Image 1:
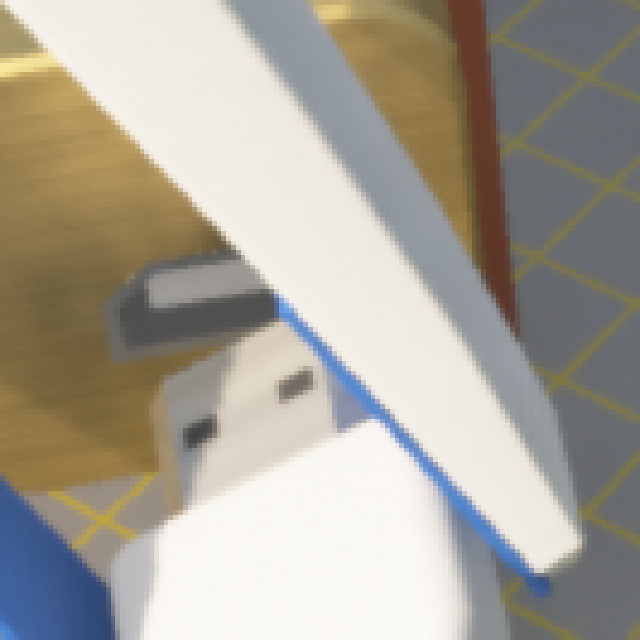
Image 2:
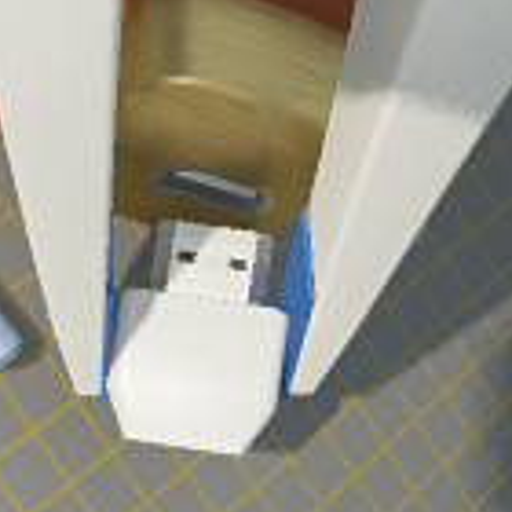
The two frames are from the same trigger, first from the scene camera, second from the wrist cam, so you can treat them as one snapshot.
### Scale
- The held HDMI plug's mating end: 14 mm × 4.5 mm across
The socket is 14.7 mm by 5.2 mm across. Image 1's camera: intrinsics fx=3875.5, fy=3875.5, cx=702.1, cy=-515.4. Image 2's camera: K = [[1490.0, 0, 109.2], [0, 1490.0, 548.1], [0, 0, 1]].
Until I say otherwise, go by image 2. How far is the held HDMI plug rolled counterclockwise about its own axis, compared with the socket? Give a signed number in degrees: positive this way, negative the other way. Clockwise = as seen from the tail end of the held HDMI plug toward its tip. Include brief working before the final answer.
Across its tip, its midline runs from (159, 220) to (273, 237)
Matched to the socket, that would run from (167, 215) to (263, 241)
So it's rolled about 29° counterclockwise
Answer: 29
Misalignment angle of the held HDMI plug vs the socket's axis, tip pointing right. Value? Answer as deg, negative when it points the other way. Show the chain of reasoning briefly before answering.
Tip at (216, 229)
20 mm back along its center line: (191, 391)
If it were straight, that would be at (214, 382)
The difference has a component of 23.3 px left
At about 8.33 px/mm, that's 23.3 / 8.33 = 2.8 mm
Its tail end leans asin(2.8 / 20) = 8° that way, so its tip points right
Answer: 8
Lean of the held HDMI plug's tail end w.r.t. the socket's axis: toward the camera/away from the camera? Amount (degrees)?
16 degrees away
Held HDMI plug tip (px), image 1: (257, 353)
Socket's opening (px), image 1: (249, 292)
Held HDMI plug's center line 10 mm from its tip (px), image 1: (288, 515)
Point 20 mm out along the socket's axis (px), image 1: (287, 549)
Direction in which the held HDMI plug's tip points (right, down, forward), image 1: [-0.24, -0.73, 0.64]
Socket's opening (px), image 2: (216, 190)
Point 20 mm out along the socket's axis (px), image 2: (214, 342)
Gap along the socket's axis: 5.3 mm
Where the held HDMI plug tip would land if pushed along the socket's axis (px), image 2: (216, 189)
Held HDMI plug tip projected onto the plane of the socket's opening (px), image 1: (248, 289)
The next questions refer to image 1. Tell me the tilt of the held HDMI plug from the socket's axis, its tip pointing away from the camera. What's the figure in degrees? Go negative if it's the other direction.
-18
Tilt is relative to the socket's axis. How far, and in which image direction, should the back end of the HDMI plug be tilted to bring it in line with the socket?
2° to the left
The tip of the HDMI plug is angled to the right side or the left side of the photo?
It is angled to the left side.
